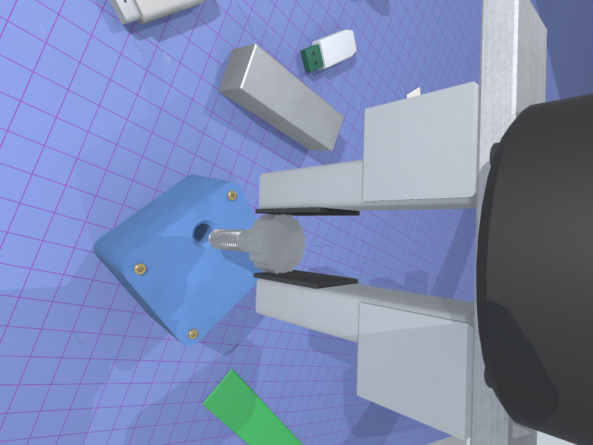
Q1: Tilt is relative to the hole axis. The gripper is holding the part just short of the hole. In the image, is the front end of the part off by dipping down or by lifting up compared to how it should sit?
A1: down

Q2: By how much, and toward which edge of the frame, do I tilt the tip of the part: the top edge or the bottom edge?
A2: 9° toward the top edge

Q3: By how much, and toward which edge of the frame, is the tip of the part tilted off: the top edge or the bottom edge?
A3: 9° toward the bottom edge

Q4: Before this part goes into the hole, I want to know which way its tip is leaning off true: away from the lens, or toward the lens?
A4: Away from the lens
